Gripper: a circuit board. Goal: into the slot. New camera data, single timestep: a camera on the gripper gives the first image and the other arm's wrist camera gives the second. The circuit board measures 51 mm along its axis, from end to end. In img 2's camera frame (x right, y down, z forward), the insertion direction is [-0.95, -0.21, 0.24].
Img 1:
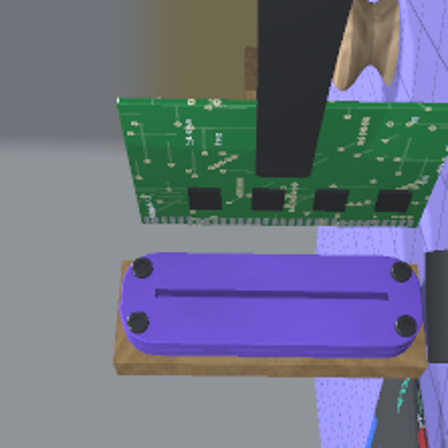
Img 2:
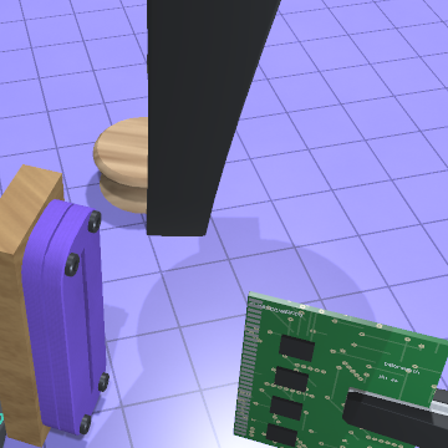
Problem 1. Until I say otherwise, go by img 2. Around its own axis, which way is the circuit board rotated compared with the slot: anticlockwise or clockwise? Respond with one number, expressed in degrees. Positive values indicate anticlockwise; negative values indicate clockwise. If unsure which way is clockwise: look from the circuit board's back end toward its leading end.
0.0
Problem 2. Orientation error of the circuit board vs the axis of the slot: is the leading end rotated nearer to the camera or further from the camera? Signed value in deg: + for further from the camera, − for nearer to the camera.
0.3
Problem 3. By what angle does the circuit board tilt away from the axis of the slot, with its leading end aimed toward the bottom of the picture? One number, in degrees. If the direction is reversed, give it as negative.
0.0
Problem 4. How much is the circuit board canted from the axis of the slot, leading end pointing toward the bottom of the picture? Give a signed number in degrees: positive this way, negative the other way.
0.0
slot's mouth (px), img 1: [272, 294]
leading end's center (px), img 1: [279, 223]
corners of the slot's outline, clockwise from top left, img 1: [156, 288], [387, 292], [387, 300], [156, 297]
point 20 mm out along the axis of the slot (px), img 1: [275, 266]
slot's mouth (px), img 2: [88, 327]
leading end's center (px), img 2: [240, 368]
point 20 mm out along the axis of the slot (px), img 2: [152, 345]
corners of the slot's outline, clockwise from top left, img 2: [84, 248], [94, 388], [91, 395], [80, 254]
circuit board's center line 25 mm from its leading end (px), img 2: [329, 392]
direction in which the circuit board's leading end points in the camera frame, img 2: [-0.95, -0.20, 0.25]
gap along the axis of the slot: 46 mm
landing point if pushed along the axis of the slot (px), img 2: [88, 327]
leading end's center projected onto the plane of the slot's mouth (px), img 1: [271, 294]
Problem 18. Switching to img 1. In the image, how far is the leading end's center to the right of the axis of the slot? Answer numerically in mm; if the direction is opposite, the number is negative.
0
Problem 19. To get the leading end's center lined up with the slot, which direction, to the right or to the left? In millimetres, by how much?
0 mm
